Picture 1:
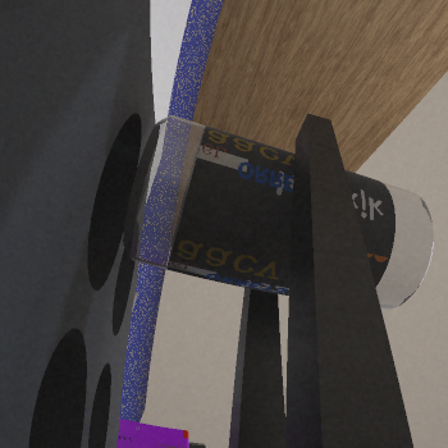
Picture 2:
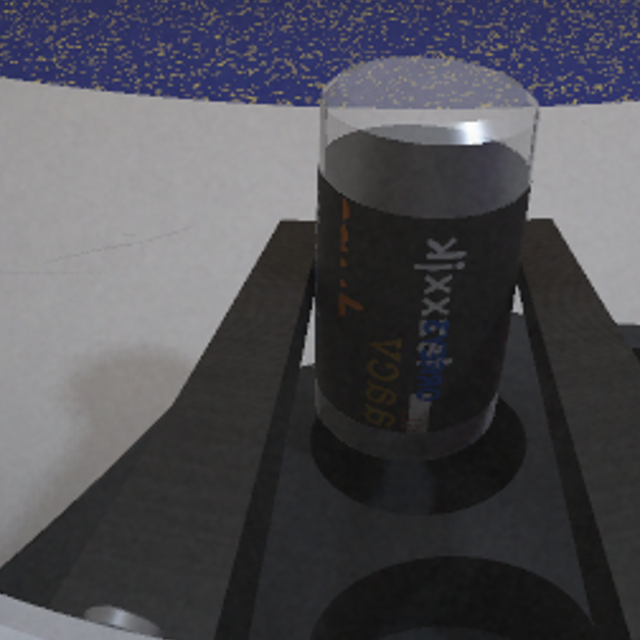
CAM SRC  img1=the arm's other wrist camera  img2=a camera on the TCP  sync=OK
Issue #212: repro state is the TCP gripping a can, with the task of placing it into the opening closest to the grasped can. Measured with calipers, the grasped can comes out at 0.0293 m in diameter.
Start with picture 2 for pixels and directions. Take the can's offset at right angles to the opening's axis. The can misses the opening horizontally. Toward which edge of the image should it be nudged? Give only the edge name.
right

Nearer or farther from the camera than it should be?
farther

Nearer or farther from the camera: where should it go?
nearer

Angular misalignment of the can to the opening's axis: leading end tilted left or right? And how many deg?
3 degrees left
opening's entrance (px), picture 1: (116,202)
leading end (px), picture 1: (141,184)
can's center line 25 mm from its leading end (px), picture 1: (259,217)
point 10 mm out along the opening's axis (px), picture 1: (164,214)
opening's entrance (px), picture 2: (418,437)
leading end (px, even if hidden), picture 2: (404,406)
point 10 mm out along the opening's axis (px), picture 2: (419,398)
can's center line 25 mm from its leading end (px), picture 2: (414,296)
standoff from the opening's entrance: 4.0 mm
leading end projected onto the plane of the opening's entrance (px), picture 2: (404,421)
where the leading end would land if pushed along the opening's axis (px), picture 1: (122,179)

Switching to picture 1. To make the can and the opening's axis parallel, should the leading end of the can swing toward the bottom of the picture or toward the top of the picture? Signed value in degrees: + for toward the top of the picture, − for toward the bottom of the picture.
-2
